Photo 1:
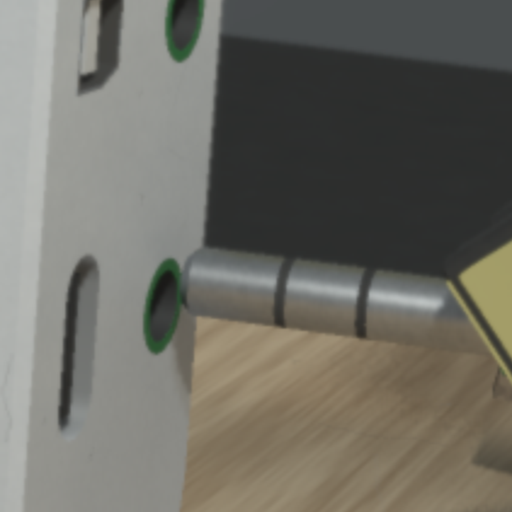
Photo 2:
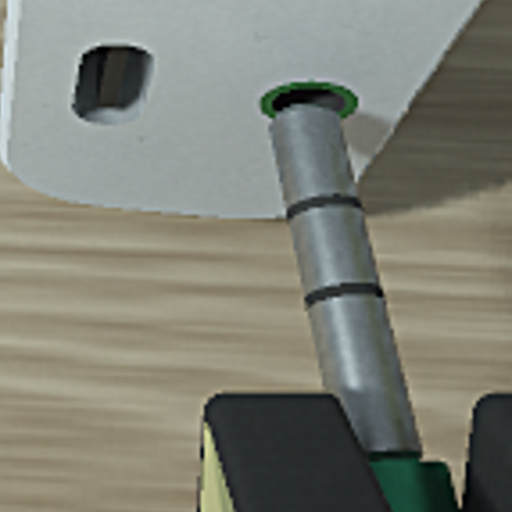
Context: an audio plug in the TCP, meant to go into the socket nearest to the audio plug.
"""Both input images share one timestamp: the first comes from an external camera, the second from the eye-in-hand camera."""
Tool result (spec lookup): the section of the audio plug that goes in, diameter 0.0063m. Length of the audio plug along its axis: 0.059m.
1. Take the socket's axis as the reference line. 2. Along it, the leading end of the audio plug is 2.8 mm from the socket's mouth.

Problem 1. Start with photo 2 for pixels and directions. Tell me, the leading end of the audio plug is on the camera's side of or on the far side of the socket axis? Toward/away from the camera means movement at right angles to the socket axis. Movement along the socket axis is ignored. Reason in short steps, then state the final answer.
Photo 2: tip at (301, 113), socket at (308, 103)
Photo 1: tip at (186, 280), socket at (162, 306)
Let g be the gap along the axis, d the offset away from photo 2's camera, and s the offset to the right in photo 2
s ≈ -0.7 mm
In photo 2 it looks 0.9 mm out along the axis: 0.89 g + 0.45 d = 0.9
In photo 1 it looks -2.7 mm across the axis (down is positive): 0.86 d - 0.51 s = -2.7
Solving: g = 2.8 mm, d = -3.6 mm
Answer: camera's side
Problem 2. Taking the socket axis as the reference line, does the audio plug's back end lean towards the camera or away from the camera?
away
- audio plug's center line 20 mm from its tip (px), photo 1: (400, 308)
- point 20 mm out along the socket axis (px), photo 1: (366, 341)
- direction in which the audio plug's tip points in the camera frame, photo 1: [-0.97, -0.12, 0.23]
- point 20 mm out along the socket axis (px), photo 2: (327, 316)
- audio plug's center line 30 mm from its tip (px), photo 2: (384, 472)
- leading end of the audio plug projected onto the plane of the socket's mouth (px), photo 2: (299, 86)
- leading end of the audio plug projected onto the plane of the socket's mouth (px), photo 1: (158, 275)
